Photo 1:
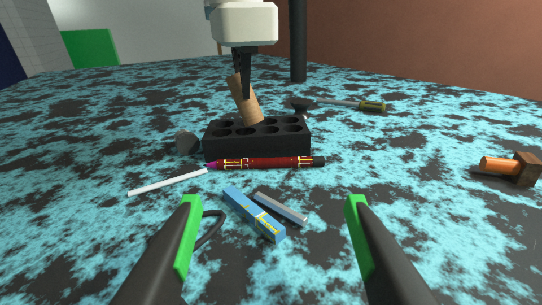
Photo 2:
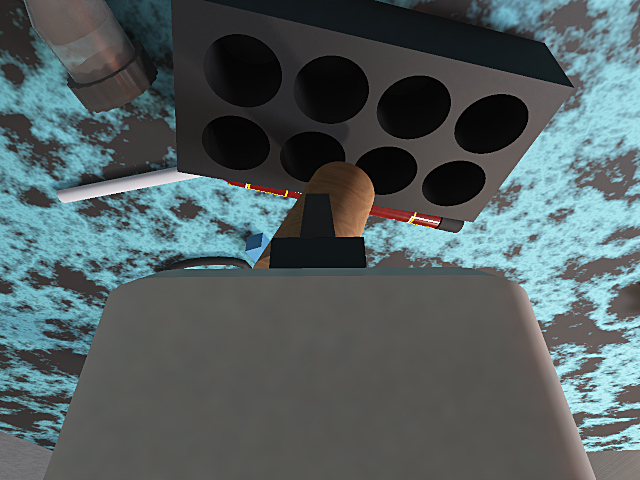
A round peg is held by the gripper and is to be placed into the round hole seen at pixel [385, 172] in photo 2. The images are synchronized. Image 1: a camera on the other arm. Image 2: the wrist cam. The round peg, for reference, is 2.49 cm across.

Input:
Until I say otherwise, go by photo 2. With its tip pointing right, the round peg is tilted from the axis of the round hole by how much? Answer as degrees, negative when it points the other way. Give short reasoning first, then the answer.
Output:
Tip at x=341, y=192
10 mm back along its center line: x=335, y=205
If it were straight, that would be at x=342, y=211
The difference has a component of 6.1 px left
At about 2.77 px/mm, that's 6.1 / 2.77 = 2.2 mm
Its tail end leans asin(2.2 / 10) = 13° that way, so its tip points right
Final answer: 13
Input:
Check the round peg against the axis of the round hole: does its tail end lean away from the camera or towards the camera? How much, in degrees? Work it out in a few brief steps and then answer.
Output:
Tip at x=341, y=192
10 mm back along its center line: x=335, y=205
If it were straight, that would be at x=342, y=211
The difference has a component of 5.7 px towards the camera
At about 1.93 px/mm, that's 5.7 / 1.93 = 3.0 mm
Its tail end leans asin(3.0 / 10) = 17° that way, so its tip points away from the camera
Final answer: towards, 17°
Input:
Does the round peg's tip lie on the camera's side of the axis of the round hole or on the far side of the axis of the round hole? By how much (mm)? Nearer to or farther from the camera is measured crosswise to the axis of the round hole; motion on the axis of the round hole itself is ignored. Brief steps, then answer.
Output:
Photo 2: tip at x=341, y=192, round hole at x=385, y=172
Photo 1: tip at x=254, y=122, round hole at x=269, y=129
Let g be the gap along the axis, d the offset away from photo 2's camera, and s the offset to the right in photo 2
s ≈ -17.1 mm
In photo 2 it looks 5.1 mm out along the axis: 0.67 g + 0.74 d + 0.05 s = 5.1
In photo 1 it looks 9.5 mm out along the axis: 0.92 g - 0.35 d + 0.14 s = 9.5
Solving: g = 11.9 mm, d = -2.7 mm
Final answer: camera's side, 2.7 mm
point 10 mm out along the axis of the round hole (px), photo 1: x=268, y=122
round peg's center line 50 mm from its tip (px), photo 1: x=238, y=82
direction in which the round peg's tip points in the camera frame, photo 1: [0.36, 0.89, 0.27]
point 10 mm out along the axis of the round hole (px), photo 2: x=387, y=189
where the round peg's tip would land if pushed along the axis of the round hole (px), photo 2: x=341, y=171
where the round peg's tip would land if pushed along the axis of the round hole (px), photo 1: x=255, y=131
